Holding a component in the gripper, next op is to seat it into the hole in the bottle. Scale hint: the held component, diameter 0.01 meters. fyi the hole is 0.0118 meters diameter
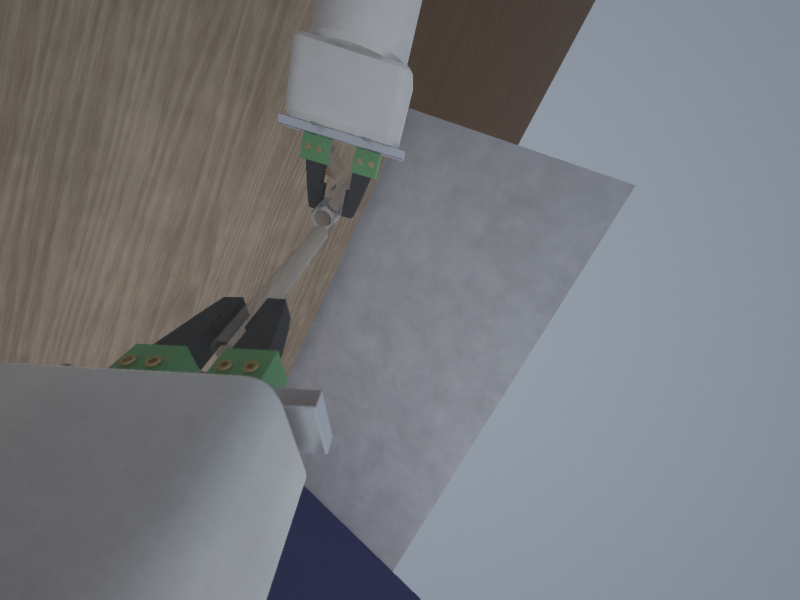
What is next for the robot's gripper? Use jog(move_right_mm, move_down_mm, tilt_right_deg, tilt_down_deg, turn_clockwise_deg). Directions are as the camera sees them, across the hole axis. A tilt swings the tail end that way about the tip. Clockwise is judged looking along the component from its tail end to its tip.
jog(-5.6, -0.7, 0, 0, 0)
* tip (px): (320, 232)
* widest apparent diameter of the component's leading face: 17 px
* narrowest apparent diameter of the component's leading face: 14 px
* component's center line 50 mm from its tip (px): (289, 271)
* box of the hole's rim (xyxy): [314, 210, 331, 226]
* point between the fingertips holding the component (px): (258, 306)
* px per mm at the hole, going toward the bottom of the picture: 1.4
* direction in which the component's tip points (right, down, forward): [0.10, -0.57, 0.81]
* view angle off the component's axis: 30 degrees
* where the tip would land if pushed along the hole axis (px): (330, 219)
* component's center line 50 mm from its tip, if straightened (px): (289, 271)
